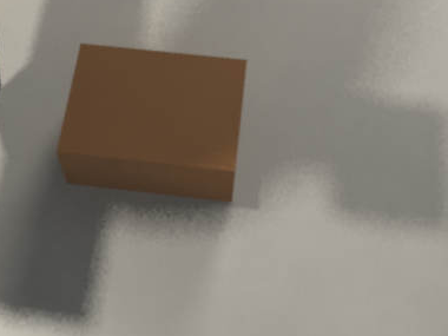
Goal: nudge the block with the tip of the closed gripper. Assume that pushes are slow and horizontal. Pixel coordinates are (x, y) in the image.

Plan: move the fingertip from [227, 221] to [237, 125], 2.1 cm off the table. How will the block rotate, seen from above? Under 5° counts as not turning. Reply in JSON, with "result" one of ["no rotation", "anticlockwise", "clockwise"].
{"result": "anticlockwise"}
